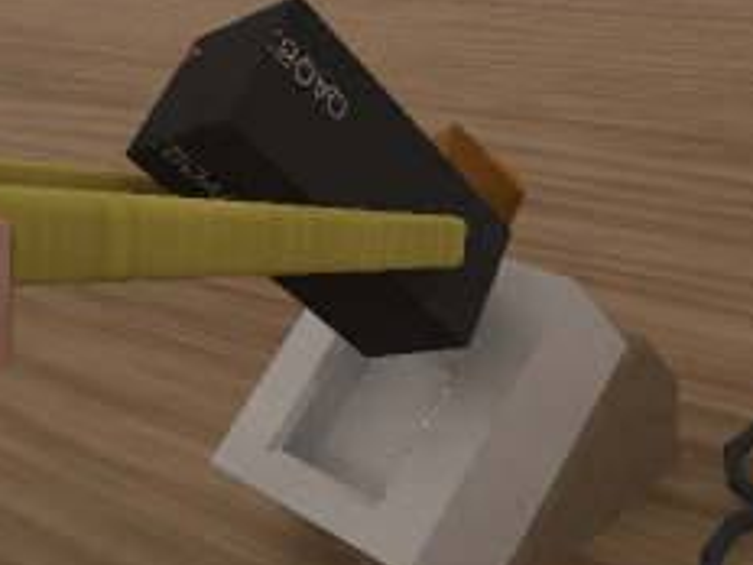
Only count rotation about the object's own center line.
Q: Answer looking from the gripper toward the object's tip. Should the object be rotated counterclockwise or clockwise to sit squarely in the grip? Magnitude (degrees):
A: clockwise, 17.1°
